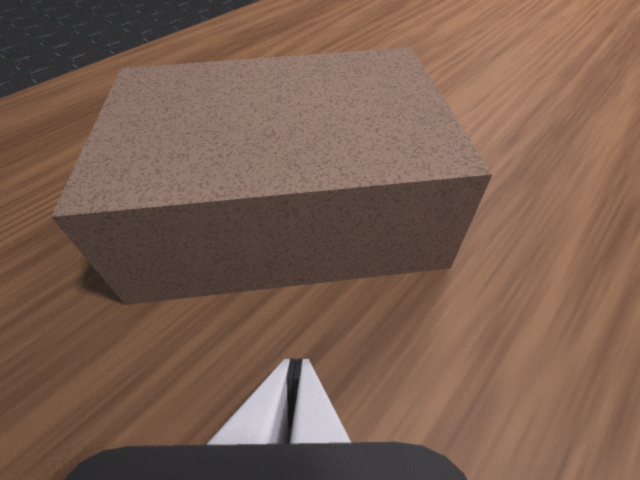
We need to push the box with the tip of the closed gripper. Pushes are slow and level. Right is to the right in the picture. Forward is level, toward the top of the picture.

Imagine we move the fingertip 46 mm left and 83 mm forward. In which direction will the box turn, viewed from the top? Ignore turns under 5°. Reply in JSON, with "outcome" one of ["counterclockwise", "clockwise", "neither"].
{"outcome": "clockwise"}

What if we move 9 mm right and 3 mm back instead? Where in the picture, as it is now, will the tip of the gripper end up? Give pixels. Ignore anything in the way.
(322, 389)
